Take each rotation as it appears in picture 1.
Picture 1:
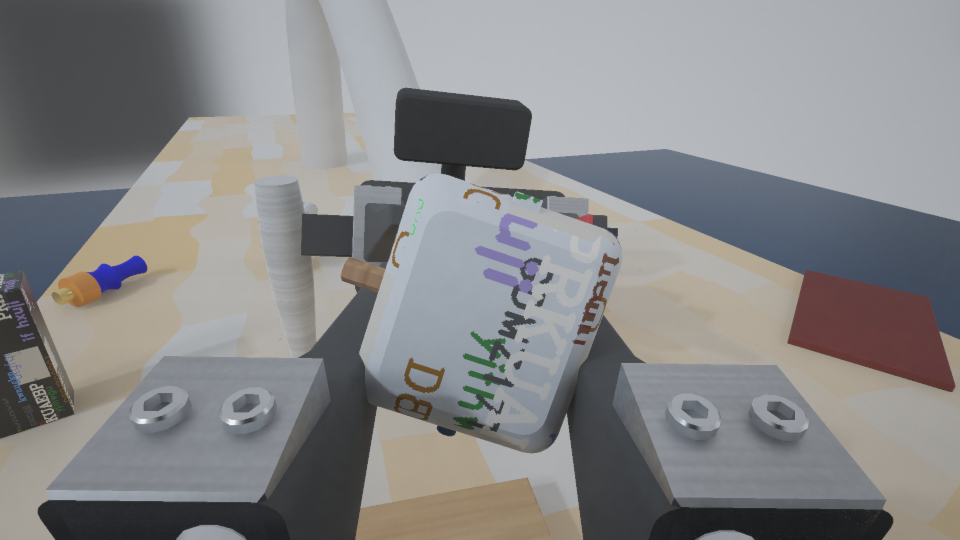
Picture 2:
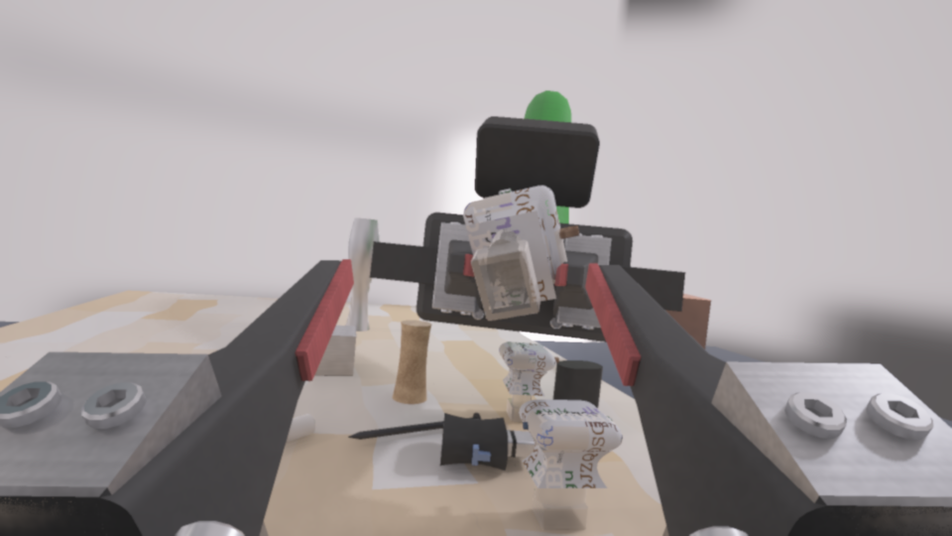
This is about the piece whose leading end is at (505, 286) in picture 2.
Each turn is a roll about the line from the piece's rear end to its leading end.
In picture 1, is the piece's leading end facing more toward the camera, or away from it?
away
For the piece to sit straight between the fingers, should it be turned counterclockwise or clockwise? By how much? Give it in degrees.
counterclockwise, 18°
